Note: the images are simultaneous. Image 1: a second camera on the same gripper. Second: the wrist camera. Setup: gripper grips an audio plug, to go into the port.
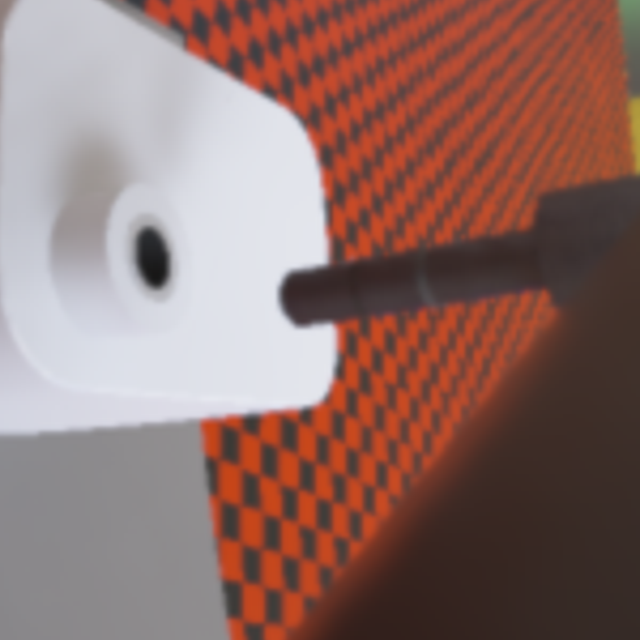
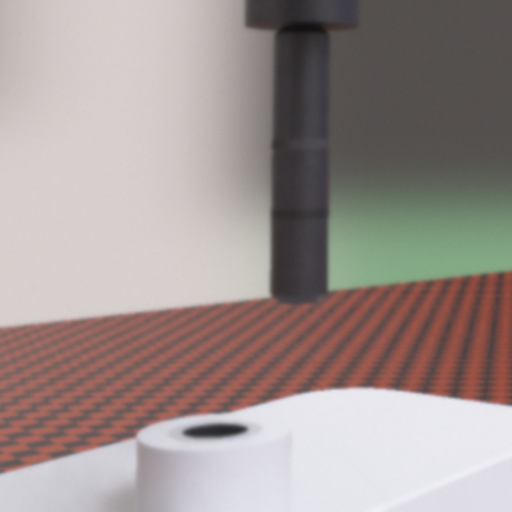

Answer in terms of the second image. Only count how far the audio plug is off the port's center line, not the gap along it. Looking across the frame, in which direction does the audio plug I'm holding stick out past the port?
To the right.
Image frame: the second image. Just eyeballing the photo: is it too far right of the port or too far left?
It's too far right.
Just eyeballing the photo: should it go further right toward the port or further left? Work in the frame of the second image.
It should go further left.
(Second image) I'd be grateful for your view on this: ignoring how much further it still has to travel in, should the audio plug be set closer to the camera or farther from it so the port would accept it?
closer
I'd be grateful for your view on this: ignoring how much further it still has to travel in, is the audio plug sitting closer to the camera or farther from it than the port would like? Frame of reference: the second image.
farther
